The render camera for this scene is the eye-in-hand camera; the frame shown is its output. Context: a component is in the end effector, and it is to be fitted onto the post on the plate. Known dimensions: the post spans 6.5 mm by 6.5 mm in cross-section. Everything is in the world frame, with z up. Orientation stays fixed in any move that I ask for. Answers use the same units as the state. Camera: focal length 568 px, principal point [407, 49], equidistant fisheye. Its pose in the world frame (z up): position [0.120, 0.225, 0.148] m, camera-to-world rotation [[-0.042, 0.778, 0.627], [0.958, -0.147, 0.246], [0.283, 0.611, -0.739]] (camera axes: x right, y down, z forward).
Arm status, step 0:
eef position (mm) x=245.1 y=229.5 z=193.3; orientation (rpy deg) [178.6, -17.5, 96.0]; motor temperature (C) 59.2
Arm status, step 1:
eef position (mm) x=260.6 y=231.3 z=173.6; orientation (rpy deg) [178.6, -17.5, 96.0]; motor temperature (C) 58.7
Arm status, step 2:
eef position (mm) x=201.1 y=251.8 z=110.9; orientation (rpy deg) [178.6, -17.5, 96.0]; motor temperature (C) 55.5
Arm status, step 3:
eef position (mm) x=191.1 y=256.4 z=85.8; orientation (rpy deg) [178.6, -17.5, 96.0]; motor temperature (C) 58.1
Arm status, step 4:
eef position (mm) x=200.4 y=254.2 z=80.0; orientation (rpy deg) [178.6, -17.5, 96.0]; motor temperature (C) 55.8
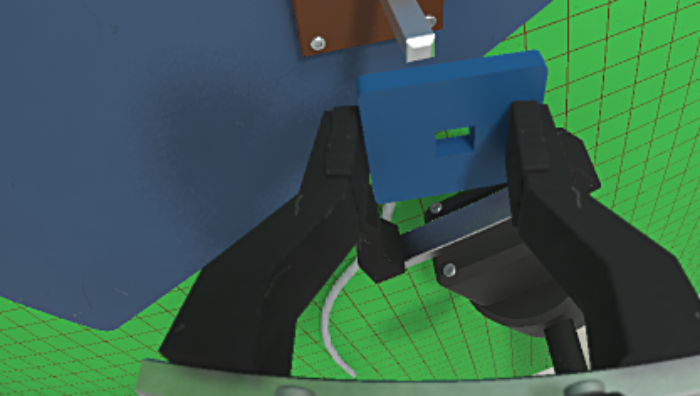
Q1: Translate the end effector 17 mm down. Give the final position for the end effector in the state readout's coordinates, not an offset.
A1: x=200.4 y=254.2 z=63.0
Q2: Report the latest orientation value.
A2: [178.6, -17.5, 96.0]
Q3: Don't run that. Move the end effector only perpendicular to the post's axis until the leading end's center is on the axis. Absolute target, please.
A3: x=199.8 y=255.4 z=80.0
